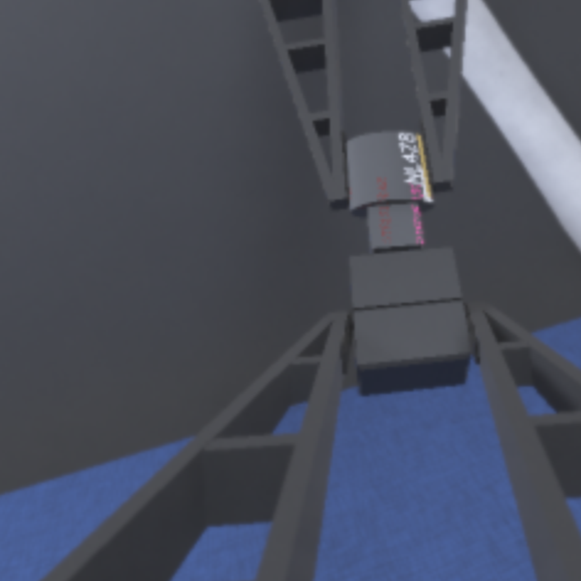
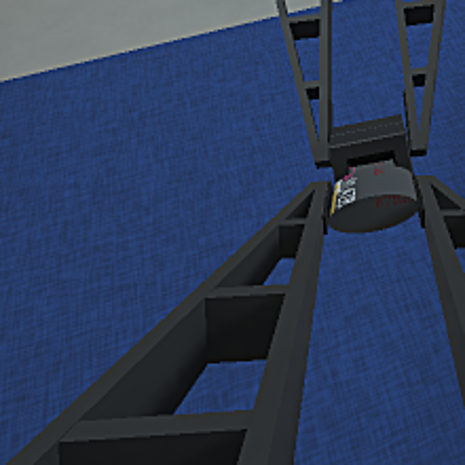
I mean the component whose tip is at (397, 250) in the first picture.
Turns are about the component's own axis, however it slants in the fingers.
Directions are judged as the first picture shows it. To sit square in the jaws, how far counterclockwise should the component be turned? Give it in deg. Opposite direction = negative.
8
